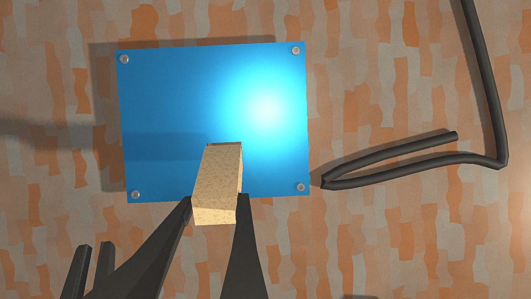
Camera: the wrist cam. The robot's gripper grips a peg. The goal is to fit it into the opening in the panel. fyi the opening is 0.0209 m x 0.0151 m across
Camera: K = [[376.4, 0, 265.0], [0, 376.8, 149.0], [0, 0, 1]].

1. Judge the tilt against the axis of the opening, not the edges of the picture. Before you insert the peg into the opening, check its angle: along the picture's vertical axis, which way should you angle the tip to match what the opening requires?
Down
